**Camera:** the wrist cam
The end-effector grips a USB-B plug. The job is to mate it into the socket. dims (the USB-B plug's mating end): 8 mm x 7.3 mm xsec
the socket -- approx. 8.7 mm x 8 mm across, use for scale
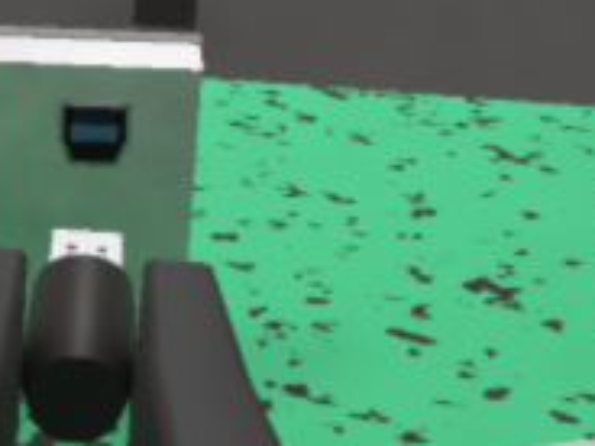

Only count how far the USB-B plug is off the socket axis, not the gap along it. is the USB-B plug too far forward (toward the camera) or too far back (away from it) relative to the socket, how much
too far back, 4.5 mm
